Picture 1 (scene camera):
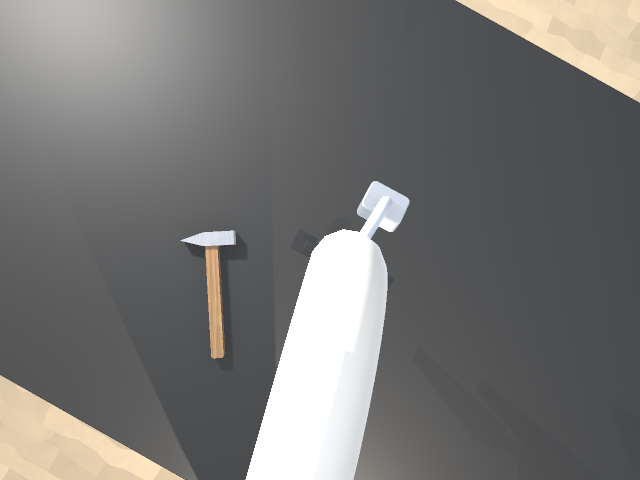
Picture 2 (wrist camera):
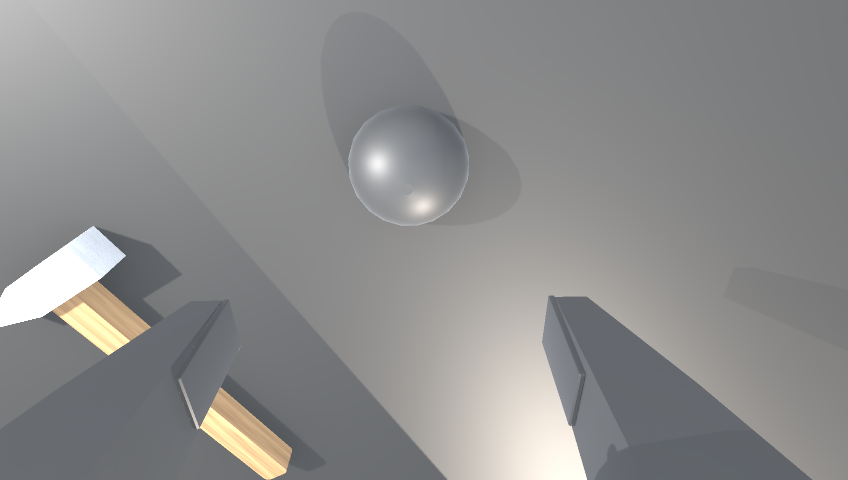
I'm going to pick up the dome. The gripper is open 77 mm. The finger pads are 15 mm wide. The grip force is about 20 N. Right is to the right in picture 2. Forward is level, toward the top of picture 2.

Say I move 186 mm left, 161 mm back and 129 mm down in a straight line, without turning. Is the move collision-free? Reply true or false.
false
